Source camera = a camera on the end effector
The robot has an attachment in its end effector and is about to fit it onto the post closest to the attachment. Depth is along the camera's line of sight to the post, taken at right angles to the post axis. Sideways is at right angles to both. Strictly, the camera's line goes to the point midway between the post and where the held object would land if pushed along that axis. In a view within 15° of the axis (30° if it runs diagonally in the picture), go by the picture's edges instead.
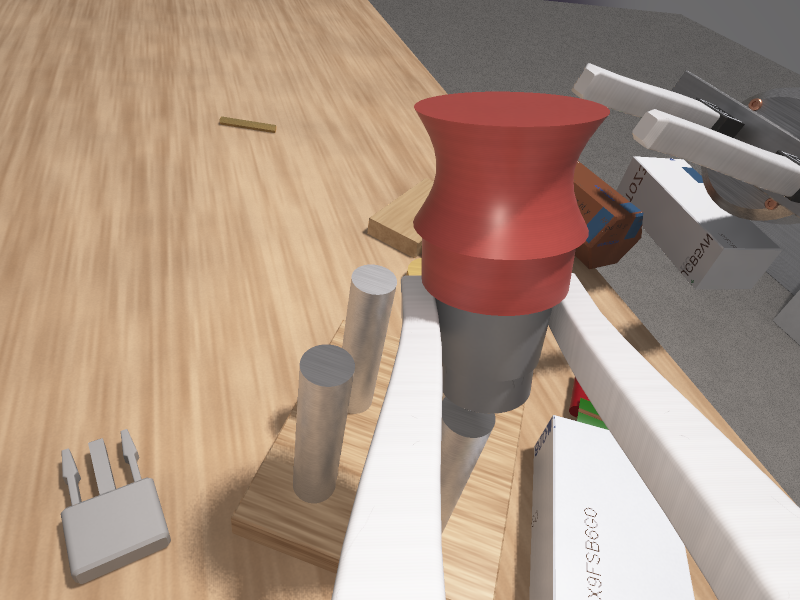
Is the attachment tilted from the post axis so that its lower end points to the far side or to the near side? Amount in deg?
near side, 9 deg
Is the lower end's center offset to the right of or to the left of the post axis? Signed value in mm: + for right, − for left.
1.0
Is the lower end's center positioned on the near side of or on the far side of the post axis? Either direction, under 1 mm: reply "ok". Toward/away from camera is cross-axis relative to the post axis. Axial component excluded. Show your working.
Lower end at (484, 384), post at (467, 413)
Gap along the axis ≈ 8.4 mm
Pushed straight on, it lands at (475, 406)
Its miss has a component of 9.7 px to the far side
Scale that way ≈ 3.26 px/mm
Offset = 9.7 / 3.26 = 3.0 mm
Answer: far side
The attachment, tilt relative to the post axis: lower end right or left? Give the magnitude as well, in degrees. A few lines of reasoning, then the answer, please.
Lower end at (484, 384)
50 mm back along its center line: (503, 169)
If it were straight, that would be at (563, 199)
The difference has a component of 68.6 px left
At about 5.71 px/mm, that's 68.6 / 5.71 = 12.0 mm
Its rear end leans asin(12.0 / 50) = 14° that way, so its lower end points right
Answer: right, 14 deg
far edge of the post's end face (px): (476, 393)
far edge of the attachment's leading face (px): (496, 360)
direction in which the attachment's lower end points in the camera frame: [0.01, 0.87, 0.49]
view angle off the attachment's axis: 52 deg
